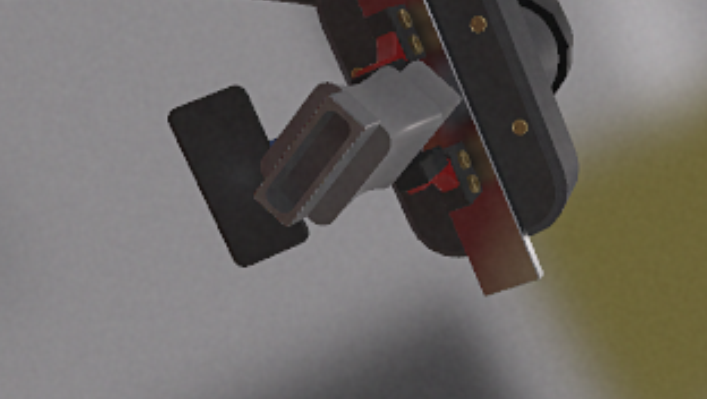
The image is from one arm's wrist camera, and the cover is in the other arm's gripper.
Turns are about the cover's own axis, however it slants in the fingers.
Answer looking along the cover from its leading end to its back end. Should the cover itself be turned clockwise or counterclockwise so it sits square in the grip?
clockwise
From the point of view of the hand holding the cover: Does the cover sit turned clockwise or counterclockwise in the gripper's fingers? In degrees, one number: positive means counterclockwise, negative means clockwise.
-27.6
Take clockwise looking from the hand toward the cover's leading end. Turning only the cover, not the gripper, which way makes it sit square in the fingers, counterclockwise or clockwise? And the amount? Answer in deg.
27.6° counterclockwise
